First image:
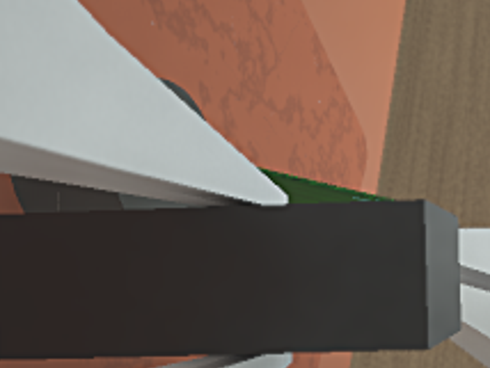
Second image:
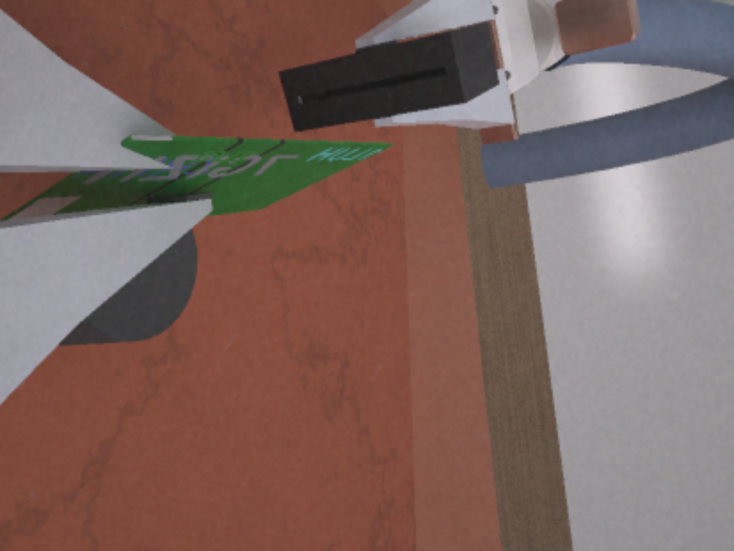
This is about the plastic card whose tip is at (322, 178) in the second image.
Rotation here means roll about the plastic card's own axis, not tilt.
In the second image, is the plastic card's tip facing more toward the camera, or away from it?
Away
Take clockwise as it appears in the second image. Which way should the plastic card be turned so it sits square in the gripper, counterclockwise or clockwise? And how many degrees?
19° clockwise
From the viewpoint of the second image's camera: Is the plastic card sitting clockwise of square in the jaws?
No
